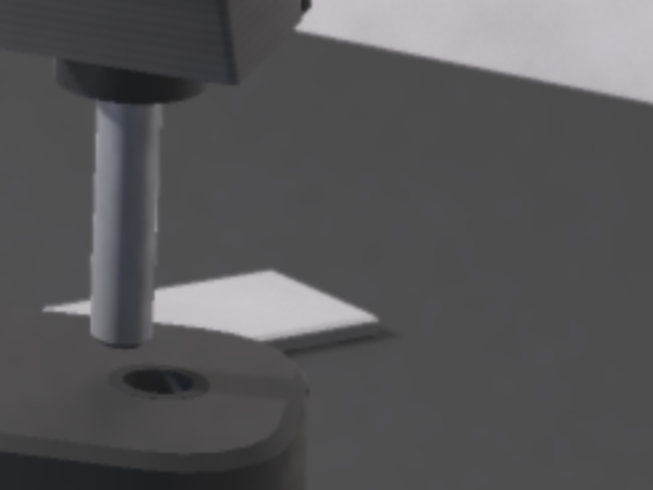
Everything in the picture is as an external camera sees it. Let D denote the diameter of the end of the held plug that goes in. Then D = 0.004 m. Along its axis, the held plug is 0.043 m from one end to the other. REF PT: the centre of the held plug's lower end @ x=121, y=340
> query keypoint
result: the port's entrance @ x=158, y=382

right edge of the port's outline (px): x=194, y=384
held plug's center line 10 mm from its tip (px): x=126, y=196
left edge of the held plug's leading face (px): x=99, y=338
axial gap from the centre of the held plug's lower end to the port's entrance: 2.3 mm
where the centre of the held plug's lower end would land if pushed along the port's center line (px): x=120, y=374
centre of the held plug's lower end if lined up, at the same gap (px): x=159, y=348
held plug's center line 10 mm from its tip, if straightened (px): x=125, y=192
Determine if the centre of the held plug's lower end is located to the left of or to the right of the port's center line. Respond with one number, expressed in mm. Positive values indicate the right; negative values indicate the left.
-2.5
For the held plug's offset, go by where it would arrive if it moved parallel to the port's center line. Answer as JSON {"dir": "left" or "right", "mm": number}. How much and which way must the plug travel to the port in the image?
{"dir": "right", "mm": 2.5}
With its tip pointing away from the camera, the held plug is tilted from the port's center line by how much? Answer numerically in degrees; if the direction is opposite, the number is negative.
5
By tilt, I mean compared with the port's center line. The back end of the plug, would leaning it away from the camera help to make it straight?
Yes
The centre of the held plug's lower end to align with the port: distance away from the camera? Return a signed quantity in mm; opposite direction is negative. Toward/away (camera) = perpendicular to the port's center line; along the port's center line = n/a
-1.0
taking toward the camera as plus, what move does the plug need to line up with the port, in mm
+1.0 mm
